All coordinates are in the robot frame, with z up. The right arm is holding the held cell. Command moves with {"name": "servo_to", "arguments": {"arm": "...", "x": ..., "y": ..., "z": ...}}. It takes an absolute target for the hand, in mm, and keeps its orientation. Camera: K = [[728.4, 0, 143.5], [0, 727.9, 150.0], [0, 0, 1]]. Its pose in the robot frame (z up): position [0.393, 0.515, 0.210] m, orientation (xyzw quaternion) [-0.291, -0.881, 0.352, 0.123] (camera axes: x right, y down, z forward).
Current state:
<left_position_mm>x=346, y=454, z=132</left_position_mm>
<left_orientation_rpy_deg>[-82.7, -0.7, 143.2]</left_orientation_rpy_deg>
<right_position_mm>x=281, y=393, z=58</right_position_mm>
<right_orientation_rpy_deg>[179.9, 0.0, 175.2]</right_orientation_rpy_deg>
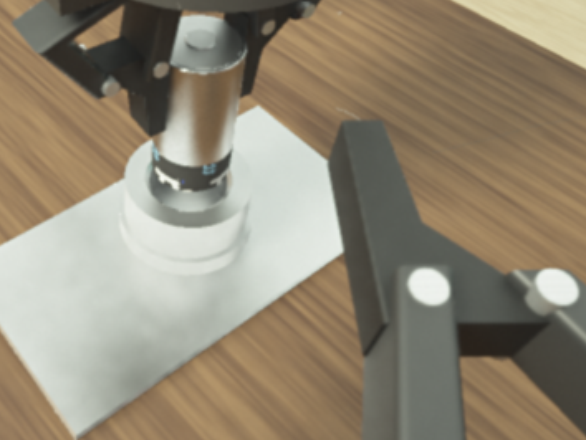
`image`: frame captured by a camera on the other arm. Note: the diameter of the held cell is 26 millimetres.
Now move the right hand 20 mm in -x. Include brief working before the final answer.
Now at x=281, y=393, z=58
Move by x=-20, y=0, z=0
x: 281 - 20 = 261
y: 393 + 0 = 393
z: 58 + 0 = 58
Final answer: {"name": "servo_to", "arguments": {"arm": "right", "x": 261, "y": 393, "z": 58}}
